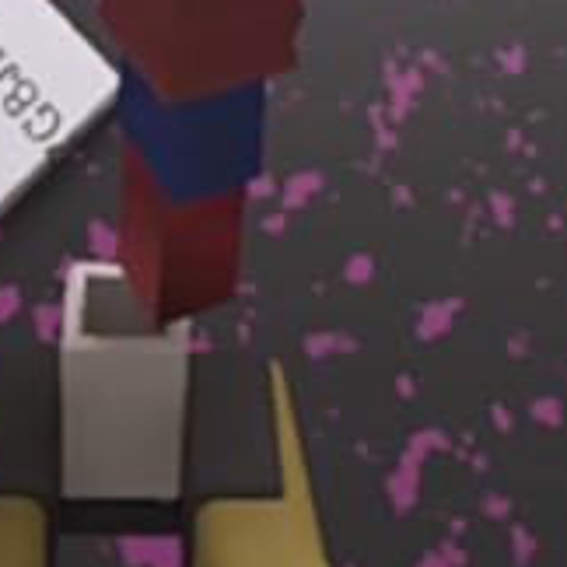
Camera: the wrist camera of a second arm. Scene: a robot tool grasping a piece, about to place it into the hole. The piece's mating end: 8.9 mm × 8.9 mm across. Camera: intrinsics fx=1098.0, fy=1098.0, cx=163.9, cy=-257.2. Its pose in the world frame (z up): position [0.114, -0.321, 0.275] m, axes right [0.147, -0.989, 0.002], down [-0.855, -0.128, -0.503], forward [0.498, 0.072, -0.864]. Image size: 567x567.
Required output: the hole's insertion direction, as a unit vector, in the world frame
[-0.75, -0.08, -0.66]

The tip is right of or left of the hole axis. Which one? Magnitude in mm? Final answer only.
4.9 mm right

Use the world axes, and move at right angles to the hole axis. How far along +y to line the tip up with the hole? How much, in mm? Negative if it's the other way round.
+5.4

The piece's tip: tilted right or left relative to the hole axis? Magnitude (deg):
1.6 degrees left

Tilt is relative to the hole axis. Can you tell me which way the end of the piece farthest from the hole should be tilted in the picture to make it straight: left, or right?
Left

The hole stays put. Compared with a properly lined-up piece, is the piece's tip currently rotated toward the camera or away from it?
The tip is rotated 9.2° away from the camera.

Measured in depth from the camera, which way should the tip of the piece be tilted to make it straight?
Toward the camera

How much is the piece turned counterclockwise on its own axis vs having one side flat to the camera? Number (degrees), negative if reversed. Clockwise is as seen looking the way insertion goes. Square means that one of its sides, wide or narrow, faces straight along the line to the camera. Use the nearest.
+31.1

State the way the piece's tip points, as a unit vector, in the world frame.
[-0.64, -0.04, -0.77]

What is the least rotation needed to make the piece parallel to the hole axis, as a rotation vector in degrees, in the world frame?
[-2, 9, 1]

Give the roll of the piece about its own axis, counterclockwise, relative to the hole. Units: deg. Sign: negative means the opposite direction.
+26.6

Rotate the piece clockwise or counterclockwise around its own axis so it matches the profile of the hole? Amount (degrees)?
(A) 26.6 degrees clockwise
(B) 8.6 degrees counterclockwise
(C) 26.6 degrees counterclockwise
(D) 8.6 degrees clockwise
A

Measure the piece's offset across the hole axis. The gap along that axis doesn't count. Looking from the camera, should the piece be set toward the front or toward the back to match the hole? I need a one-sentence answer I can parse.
It should be set toward the back.

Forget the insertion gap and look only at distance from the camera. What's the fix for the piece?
Move it away from the camera.
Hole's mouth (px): [126, 302]
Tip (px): [174, 283]
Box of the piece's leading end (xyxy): [118, 240, 232, 330]
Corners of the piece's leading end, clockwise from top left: [118, 265], [191, 240], [232, 300], [155, 330]
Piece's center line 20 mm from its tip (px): [187, 119]
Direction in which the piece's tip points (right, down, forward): [-0.06, 0.94, 0.35]
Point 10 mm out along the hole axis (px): [128, 219]
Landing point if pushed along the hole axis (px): [171, 347]
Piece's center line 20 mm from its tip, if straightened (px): [181, 99]
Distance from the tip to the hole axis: 8.0 mm
